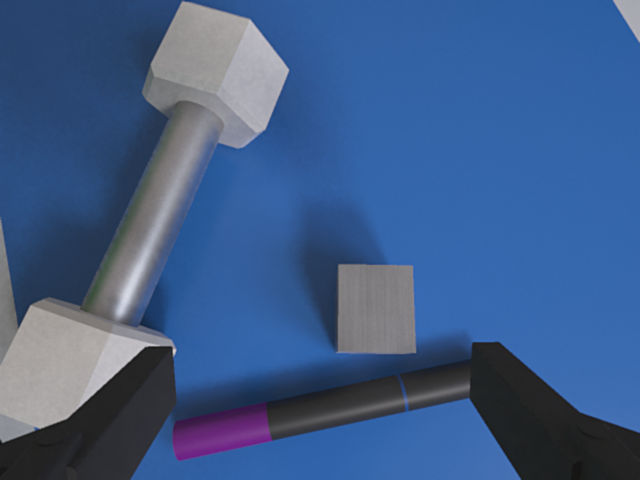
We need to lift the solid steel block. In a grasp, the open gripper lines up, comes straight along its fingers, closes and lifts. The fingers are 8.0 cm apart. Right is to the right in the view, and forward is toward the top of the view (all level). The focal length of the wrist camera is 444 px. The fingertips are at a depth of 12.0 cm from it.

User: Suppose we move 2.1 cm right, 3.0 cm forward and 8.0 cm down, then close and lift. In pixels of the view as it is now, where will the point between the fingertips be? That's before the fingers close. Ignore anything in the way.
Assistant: (367, 301)

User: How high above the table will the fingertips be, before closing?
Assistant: 0.9 cm

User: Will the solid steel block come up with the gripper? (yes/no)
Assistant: yes
